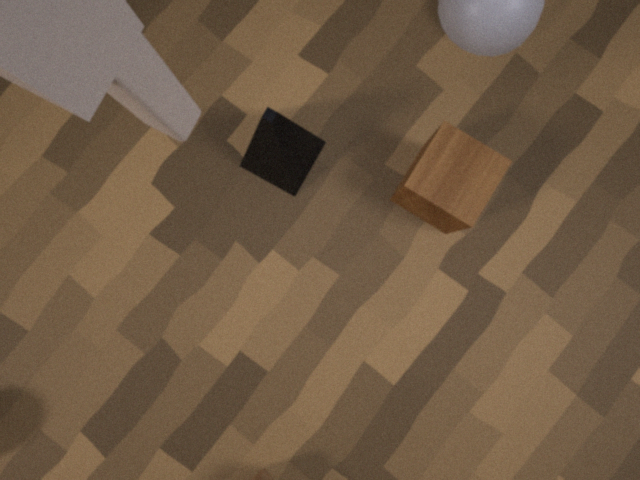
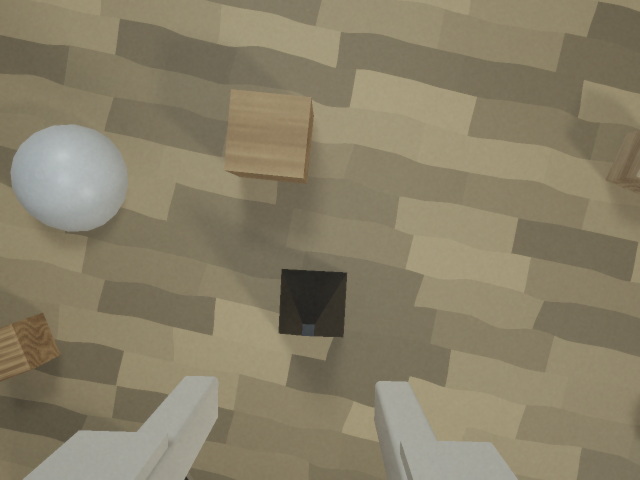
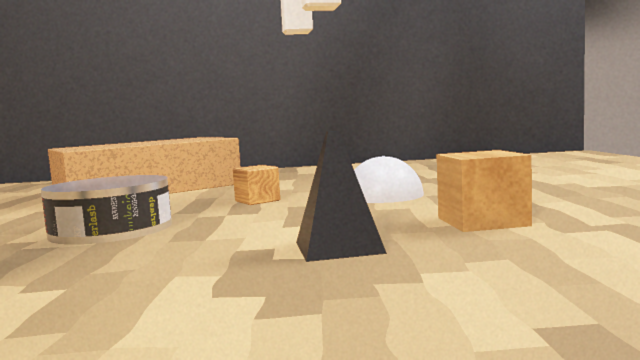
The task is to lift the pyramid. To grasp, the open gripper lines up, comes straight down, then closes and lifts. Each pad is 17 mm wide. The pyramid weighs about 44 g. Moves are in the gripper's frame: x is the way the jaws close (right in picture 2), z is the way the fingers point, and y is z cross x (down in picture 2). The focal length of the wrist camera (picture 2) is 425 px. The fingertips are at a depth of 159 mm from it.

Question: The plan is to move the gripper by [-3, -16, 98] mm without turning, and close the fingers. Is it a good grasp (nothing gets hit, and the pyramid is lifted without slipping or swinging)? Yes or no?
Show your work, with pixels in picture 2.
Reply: Open fingertips: [255, 301] and [351, 304]
Their height above the table: 27 mm
Way in: clear.
The fingers overlap it by 39 mm from their tips.
Width at the pads: 27 mm
Once gripped, the pads press on it about 15° from head-on.
Weight: about 44 g
Center of mass: [311, 309], 6 mm horizontally from the middle of where it's gripped
The pads can hold that.
Answer: Yes
